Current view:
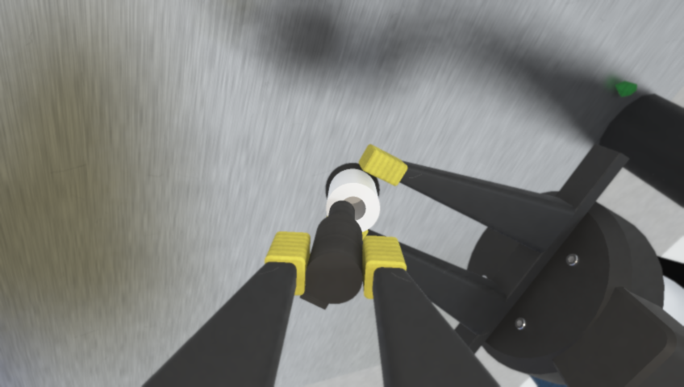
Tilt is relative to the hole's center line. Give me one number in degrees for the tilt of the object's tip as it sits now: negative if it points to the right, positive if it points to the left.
-2°
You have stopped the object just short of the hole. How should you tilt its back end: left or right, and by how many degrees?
Right, 2°
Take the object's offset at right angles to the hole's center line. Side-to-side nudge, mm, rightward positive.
3.5 mm
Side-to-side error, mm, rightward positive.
-3.5 mm
